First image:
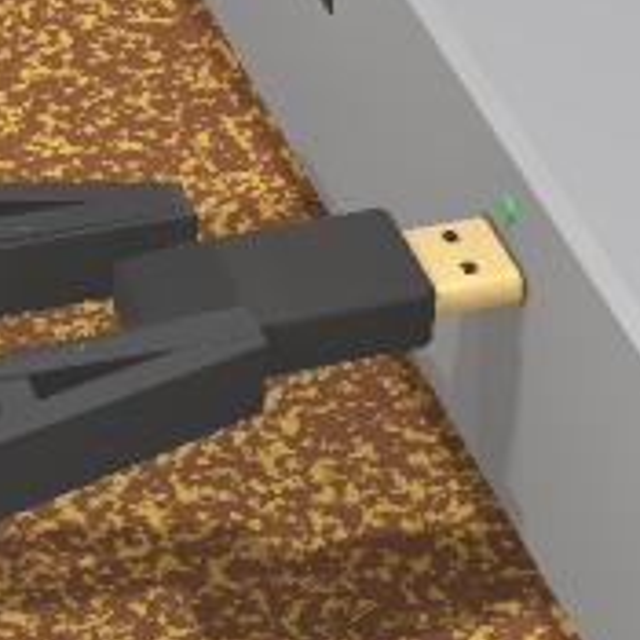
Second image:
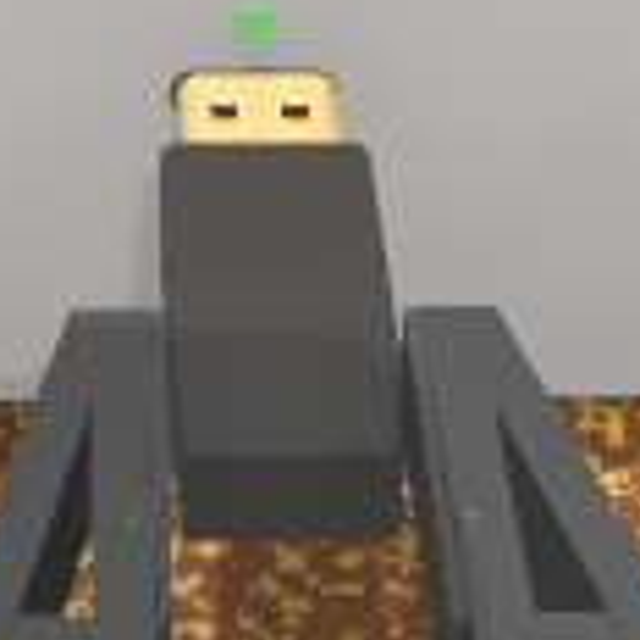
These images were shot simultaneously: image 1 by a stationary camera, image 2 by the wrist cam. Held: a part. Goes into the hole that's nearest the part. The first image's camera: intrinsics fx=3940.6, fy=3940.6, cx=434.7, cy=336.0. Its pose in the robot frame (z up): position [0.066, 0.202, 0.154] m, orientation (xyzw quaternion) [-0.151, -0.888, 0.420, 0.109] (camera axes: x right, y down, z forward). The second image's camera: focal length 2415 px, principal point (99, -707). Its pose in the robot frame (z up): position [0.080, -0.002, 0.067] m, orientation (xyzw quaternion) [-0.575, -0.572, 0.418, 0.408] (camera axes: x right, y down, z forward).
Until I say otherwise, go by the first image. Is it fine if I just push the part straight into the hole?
Yes. It's lined up and straight, so slide it straight in.
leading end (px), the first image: (502, 258)
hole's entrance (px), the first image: (503, 258)
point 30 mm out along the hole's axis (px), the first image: (93, 334)
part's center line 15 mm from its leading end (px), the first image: (300, 295)
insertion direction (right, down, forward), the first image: [0.93, -0.18, 0.32]
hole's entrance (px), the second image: (252, 93)
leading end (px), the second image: (255, 92)
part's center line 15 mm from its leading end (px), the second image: (273, 295)
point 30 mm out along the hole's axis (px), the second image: (292, 556)
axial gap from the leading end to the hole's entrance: 0.2 mm
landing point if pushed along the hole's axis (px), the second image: (255, 90)
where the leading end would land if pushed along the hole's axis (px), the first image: (504, 257)
